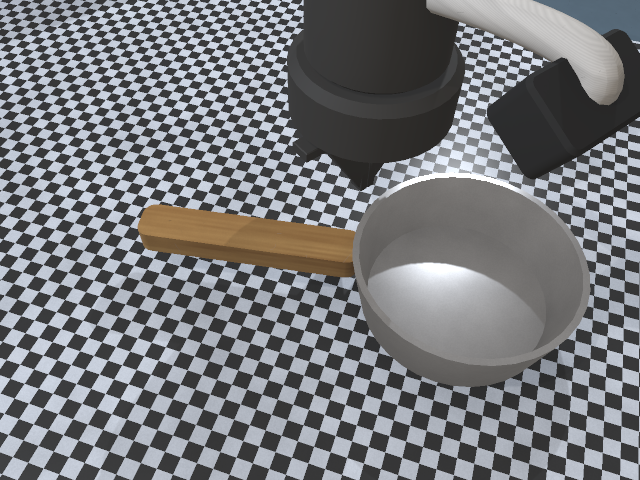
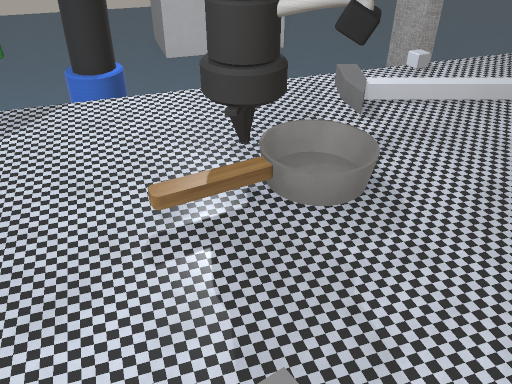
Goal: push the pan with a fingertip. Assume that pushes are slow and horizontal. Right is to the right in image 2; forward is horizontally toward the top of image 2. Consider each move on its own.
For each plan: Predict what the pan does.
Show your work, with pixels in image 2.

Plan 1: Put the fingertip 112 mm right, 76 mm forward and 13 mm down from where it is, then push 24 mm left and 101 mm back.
Center of mass: (308, 167)
Path: (339, 123) to (330, 165)
Looking along the push, its line passes 22 mm left of the center of mass.
Pushing on the left turns it clockwise.
Answer: It slides, and turns clockwise by about 25° (seen from above).

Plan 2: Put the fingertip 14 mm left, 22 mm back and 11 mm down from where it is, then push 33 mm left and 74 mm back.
Center of mass: (308, 167)
Path: (230, 161) to (189, 202)
Looking along the push, its line passes 72 mm right of the center of mass.
Pushing on the right turns it counterclockwise.
Answer: It slides, and turns counterclockwise by about 15° (seen from above).
